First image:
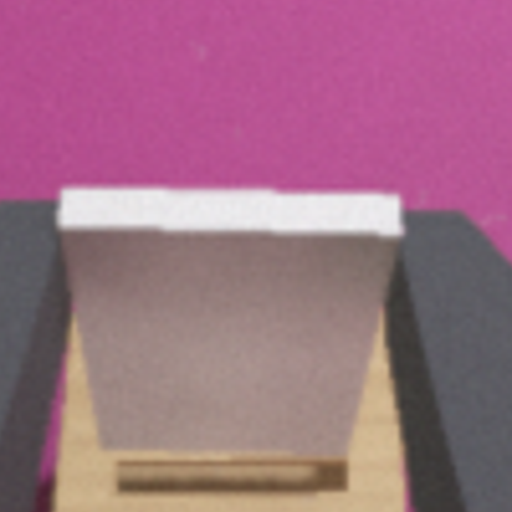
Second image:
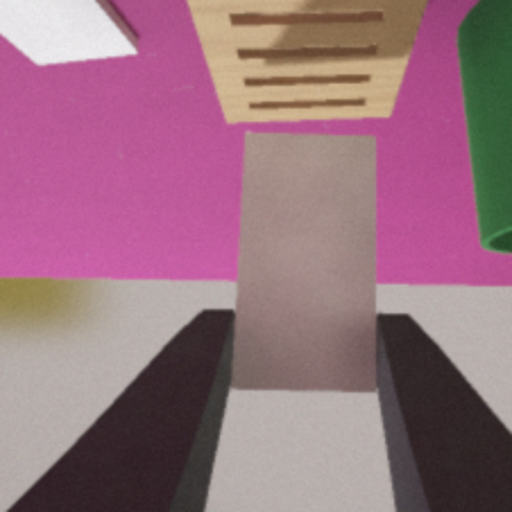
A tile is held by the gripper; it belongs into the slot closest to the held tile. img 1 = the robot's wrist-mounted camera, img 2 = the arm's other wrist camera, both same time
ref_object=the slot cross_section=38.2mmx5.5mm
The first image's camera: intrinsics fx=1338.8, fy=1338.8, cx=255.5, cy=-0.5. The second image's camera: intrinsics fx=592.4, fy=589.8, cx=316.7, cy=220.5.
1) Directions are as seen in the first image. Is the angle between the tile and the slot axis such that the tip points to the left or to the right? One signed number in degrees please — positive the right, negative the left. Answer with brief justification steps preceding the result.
Tip at (224, 437)
50 mm back along its center line: (228, 295)
If it were straight, that would be at (200, 297)
The difference has a component of 27.2 px to the right
At about 8.15 px/mm, that's 27.2 / 8.15 = 3.3 mm
Its rear end leans asin(3.3 / 50) = 4° that way, so its tip points to the left
Final answer: -4

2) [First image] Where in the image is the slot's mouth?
(231, 476)

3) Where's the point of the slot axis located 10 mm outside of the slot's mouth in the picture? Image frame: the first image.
(227, 455)

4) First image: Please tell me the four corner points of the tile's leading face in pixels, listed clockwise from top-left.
(103, 419), (346, 425), (347, 456), (100, 450)

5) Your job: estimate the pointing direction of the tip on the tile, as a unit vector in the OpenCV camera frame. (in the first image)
[-0.03, 0.61, 0.79]

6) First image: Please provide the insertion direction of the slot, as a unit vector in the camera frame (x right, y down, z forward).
[0.04, 0.61, 0.79]

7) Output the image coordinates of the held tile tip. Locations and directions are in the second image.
(310, 137)

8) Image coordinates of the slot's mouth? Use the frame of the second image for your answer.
(307, 80)

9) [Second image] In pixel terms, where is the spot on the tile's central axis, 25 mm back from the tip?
(308, 219)

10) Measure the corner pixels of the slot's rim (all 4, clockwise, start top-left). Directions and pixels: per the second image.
(242, 78), (372, 73), (370, 82), (244, 86)

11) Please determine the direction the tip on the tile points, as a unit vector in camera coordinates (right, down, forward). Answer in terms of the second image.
[0.02, -0.97, 0.24]

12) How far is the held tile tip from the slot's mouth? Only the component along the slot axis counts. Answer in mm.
18.3 mm

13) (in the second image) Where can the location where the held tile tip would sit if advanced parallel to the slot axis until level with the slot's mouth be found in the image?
(307, 80)

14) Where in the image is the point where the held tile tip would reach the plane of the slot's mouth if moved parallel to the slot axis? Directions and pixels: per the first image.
(231, 476)

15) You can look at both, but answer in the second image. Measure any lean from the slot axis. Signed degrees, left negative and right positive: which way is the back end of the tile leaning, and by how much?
-4°

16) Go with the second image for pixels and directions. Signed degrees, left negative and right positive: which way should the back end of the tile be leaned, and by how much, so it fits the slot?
+4°
